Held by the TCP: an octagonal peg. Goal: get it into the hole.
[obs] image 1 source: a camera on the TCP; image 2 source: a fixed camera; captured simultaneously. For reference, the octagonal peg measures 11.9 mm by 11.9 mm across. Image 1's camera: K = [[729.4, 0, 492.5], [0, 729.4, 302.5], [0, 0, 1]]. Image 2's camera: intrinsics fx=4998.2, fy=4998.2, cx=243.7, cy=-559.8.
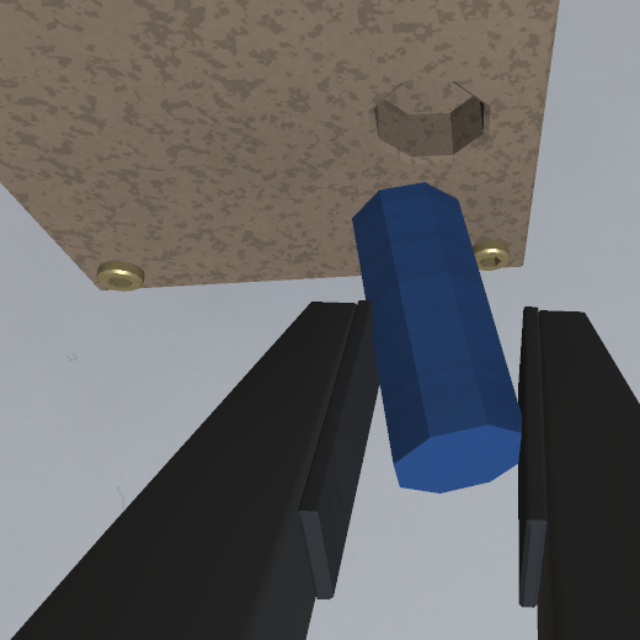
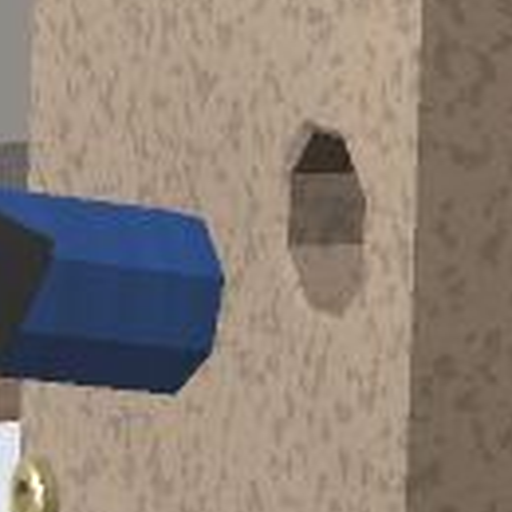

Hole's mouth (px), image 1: [430, 125]
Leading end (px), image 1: [407, 224]
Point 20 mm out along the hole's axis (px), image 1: [439, 279]
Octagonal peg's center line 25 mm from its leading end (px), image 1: [452, 416]
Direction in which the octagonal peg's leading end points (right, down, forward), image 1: [-0.23, -0.78, 0.58]
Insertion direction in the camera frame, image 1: [-0.08, -0.88, 0.46]
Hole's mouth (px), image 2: [319, 224]
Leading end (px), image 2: [170, 301]
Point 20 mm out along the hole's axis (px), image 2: [49, 236]
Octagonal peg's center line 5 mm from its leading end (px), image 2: [109, 294]
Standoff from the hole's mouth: 10 mm
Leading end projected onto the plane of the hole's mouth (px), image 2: [296, 295]
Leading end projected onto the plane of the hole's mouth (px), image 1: [405, 157]
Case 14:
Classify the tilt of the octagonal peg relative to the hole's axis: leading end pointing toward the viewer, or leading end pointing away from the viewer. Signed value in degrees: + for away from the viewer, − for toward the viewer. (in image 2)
+10
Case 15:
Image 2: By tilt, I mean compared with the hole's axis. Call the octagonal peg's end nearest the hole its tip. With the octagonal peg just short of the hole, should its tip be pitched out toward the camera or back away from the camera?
Out toward the camera
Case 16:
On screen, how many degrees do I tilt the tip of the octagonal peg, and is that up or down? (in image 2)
8°, up
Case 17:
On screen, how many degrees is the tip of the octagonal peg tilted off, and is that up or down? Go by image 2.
8°, down
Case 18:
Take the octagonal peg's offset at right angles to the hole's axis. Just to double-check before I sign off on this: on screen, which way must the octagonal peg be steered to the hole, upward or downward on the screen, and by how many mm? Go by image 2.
Upward, 5 mm
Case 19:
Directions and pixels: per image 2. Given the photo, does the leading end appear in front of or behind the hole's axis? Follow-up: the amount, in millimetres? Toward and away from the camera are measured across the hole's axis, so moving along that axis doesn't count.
Behind, 4 mm
